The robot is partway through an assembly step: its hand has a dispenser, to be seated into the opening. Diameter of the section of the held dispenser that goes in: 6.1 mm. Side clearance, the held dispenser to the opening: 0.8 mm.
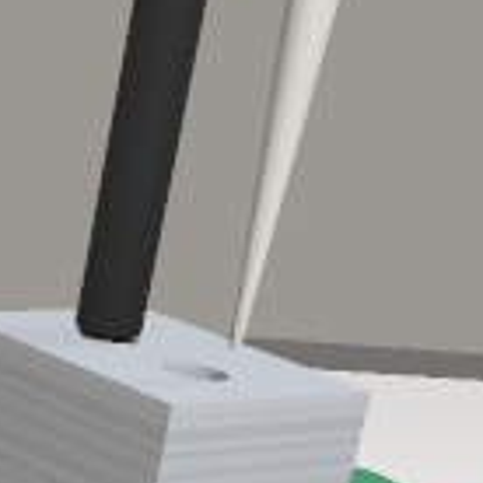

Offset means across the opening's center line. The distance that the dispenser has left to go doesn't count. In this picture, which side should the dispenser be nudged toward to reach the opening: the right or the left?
It should be nudged toward the left.
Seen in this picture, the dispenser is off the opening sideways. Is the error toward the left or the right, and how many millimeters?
Toward the right, 3.7 mm
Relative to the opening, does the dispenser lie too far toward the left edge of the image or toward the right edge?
It lies too far toward the right edge.
